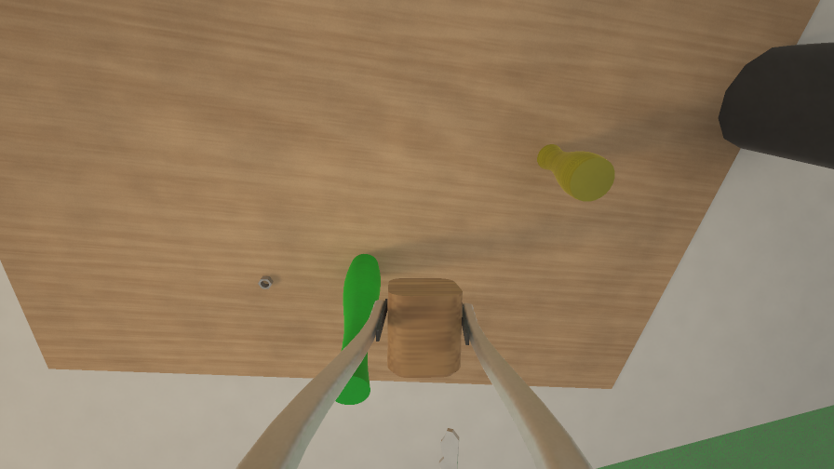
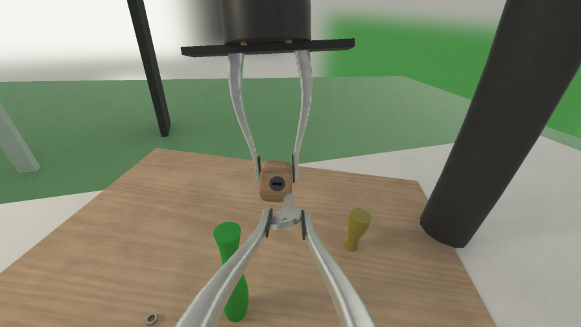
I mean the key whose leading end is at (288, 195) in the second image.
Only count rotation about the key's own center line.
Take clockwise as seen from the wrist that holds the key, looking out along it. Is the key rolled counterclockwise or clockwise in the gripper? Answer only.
Counterclockwise
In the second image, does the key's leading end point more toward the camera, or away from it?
Away
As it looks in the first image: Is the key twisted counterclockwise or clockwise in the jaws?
Clockwise
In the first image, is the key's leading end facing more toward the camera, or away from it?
Toward
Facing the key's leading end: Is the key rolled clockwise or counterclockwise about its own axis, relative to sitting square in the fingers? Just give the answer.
Clockwise
